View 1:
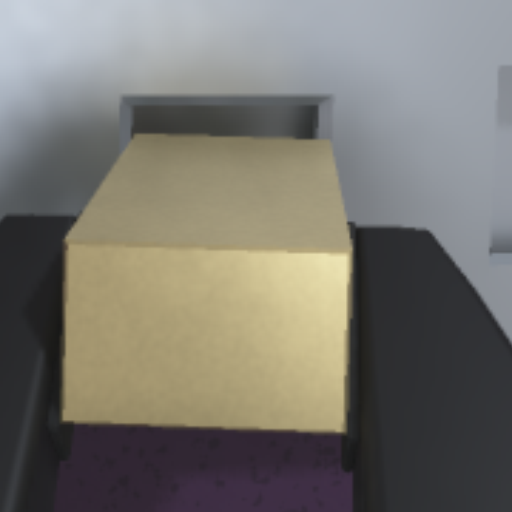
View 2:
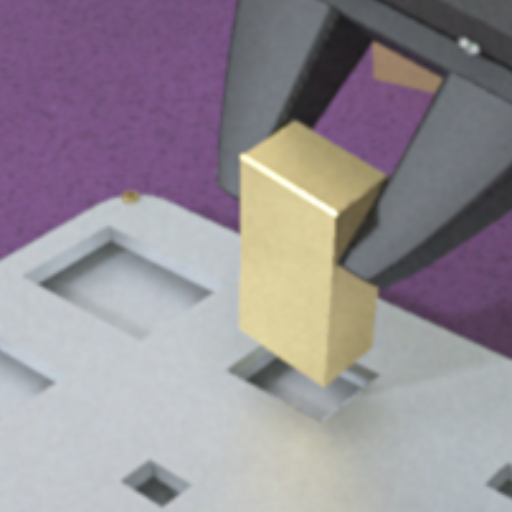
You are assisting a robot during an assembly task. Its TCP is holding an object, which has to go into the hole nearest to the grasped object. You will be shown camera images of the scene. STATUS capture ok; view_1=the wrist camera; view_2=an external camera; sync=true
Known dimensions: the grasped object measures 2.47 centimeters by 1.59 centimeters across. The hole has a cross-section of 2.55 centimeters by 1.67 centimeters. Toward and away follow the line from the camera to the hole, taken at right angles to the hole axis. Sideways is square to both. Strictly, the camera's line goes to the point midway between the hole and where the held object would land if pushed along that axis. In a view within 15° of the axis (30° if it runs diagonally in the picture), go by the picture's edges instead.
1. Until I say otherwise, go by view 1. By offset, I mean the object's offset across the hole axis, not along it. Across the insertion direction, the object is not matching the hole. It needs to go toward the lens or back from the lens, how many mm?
Toward the lens, 1.1 mm.
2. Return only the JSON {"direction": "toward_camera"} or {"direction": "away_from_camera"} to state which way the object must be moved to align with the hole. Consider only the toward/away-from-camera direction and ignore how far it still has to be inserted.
{"direction": "toward_camera"}
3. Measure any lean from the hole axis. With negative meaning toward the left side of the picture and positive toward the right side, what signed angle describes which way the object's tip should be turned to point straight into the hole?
-7.9°
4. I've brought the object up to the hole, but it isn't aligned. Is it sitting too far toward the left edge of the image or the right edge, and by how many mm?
The left edge, 1.1 mm
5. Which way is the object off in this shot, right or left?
It's off to the left.
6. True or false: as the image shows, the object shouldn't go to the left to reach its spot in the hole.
True
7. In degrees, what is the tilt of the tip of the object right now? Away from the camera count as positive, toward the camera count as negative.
+7.5°
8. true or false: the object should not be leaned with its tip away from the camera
true
